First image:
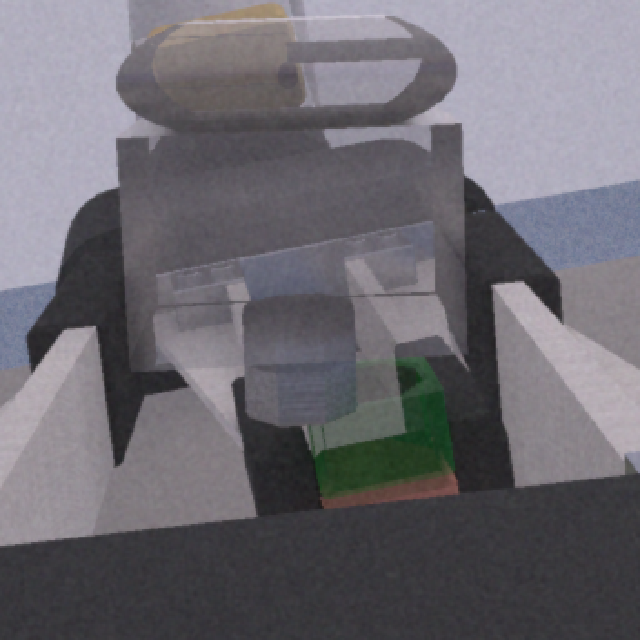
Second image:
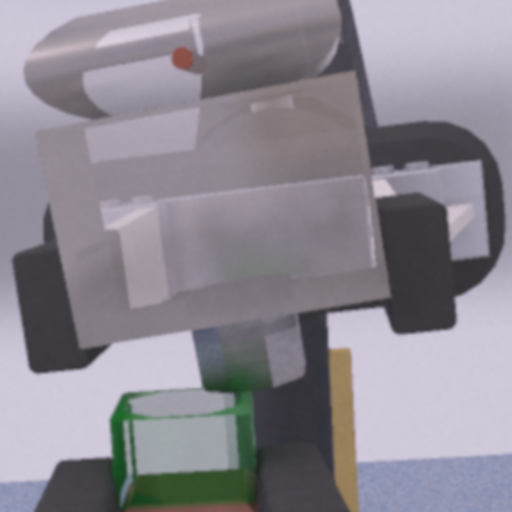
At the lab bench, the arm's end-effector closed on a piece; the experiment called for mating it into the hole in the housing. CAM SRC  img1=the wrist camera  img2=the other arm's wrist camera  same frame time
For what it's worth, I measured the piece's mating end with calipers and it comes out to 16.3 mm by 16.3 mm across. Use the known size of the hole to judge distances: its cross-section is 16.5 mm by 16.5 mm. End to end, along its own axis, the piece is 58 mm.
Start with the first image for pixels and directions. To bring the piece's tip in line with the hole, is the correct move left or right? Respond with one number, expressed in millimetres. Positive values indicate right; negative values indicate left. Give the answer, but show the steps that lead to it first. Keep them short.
Tip at (302, 407), hole at (367, 380)
Gap along the axis ≈ 1.1 mm
Pushed straight in, it lands at (303, 414)
Its miss has a component of 68.7 px left
Scale that way ≈ 6.53 px/mm
Offset = 68.7 / 6.53 = 10.5 mm
Final answer: 10.5

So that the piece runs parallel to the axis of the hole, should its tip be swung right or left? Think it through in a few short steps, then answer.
Tip at (302, 407)
50 mm back along its center line: (287, 72)
If it were straight, that would be at (246, 77)
The difference has a component of 41.5 px right
At about 6.99 px/mm, that's 41.5 / 6.99 = 5.9 mm
Its rear end leans asin(5.9 / 50) = 7° that way, so its tip points left
Final answer: right

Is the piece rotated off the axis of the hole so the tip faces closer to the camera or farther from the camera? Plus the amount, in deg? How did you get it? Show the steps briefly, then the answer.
If it were straight, the piece would be seen about 69° from end-on
It's seen about 70° from end-on
Its rear end leans 70 - 69 = 1° farther from the camera, so its tip points closer to the camera
Final answer: closer, 1°

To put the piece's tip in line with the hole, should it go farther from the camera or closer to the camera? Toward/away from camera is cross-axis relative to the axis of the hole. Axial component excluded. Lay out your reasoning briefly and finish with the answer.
The first image: tip at (302, 407), hole at (367, 380)
The second image: tip at (255, 379), hole at (183, 402)
Let g be the gap along the axis, d the offset away from the first image's camera, and s the offset to the right in the first image
s ≈ -10.5 mm
In the first image it looks -2.2 mm out along the axis: 0.94 g + 0.34 d + 0.01 s = -2.2
In the second image it looks 2.8 mm out along the axis: 0.98 g - 0.21 d + 0.03 s = 2.8
Solving: g = 1.2 mm, d = -9.4 mm
Final answer: farther
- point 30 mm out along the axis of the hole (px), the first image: (338, 196)
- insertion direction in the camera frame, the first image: [0.15, 0.98, 0.14]
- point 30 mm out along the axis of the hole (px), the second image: (169, 202)
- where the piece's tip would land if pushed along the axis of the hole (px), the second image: (255, 386)

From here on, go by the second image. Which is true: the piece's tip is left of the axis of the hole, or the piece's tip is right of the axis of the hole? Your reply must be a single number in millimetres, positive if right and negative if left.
11.3

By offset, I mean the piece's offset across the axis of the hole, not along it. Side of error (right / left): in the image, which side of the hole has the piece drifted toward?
Right
